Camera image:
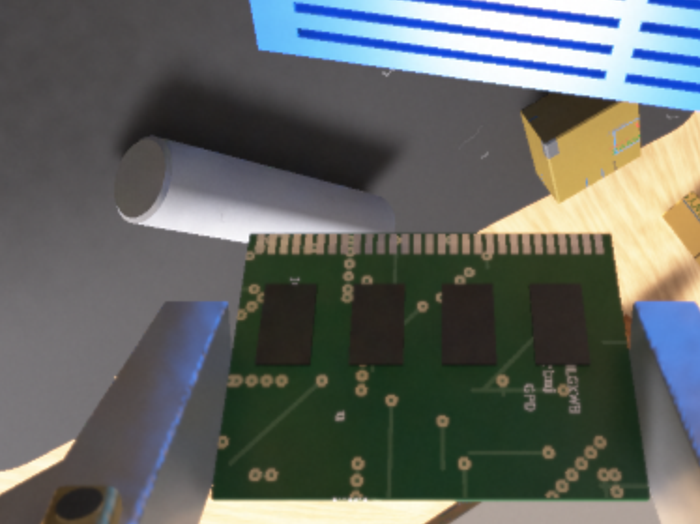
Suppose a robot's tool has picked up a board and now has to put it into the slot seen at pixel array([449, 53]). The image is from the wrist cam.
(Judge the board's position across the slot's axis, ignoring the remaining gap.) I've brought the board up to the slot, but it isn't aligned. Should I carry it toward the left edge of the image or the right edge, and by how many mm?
The left edge, 3.0 mm

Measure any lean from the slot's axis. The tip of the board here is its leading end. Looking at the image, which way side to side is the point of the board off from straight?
Left

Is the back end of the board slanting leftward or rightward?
It slants rightward.
